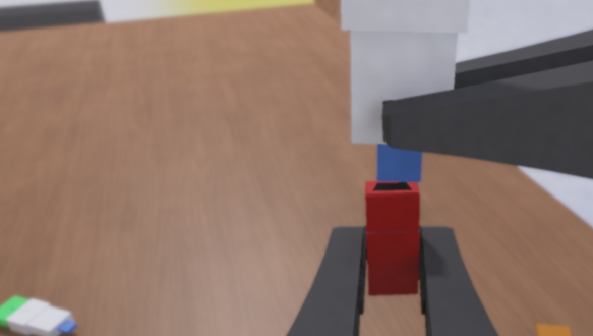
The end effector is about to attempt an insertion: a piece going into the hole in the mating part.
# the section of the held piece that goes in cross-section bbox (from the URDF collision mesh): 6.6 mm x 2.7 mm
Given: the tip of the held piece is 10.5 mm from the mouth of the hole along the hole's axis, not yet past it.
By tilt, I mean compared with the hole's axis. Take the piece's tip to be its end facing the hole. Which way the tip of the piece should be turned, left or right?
It should be turned to the right.
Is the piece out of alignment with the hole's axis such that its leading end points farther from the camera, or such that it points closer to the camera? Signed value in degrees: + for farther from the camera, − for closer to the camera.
1
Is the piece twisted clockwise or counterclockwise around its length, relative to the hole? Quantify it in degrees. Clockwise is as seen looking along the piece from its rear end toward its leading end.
Clockwise, 3 deg
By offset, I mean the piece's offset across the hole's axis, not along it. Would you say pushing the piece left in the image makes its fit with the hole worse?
No
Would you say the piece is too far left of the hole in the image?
No
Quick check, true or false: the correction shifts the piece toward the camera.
False
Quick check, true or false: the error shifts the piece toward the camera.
True
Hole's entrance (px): (392, 186)
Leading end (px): (398, 178)
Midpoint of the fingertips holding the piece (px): (384, 107)
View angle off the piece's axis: 63 deg
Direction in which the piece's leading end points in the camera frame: [-0.02, 0.90, 0.43]
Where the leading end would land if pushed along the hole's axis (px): (399, 236)
